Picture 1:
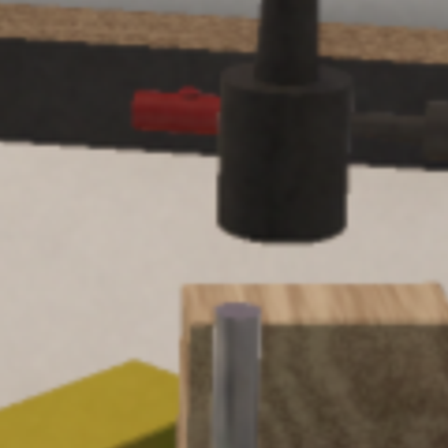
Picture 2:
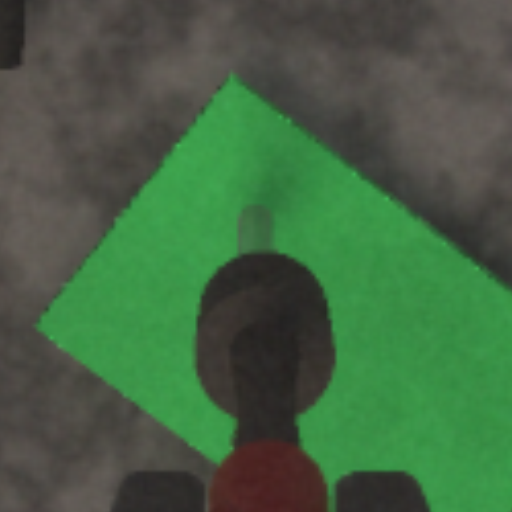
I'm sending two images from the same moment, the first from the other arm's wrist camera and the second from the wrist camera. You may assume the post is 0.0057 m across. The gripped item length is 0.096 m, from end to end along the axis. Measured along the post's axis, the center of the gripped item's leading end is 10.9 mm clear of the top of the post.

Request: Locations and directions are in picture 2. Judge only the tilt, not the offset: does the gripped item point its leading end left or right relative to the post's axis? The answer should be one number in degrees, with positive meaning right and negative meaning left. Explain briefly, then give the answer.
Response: Leading end at (263, 314)
50 mm back along its center line: (267, 447)
If it were straight, that would be at (268, 448)
The difference has a component of 1.1 px left
At about 10.77 px/mm, that's 1.1 / 10.77 = 0.1 mm
Its rear end leans asin(0.1 / 50) = 0° that way
Answer: 0
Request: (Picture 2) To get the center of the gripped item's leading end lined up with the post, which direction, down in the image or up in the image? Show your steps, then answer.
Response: Leading end at (263, 314), post at (258, 330)
Gap along the axis ≈ 10.9 mm
Pushed straight on, it lands at (262, 292)
Its miss has a component of 37.4 px up in the image
Scale that way ≈ 7.83 px/mm
Offset = 37.4 / 7.83 = 4.8 mm
Answer: down
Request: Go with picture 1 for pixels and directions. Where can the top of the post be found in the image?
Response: (238, 310)
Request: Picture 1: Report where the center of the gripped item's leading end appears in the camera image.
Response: (281, 225)
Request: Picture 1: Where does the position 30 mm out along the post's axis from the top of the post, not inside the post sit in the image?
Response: (245, 68)
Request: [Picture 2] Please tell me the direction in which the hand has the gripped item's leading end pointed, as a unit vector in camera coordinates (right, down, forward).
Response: [0.00, -0.12, 0.99]
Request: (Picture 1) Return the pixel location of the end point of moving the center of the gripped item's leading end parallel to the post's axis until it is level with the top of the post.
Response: (278, 311)
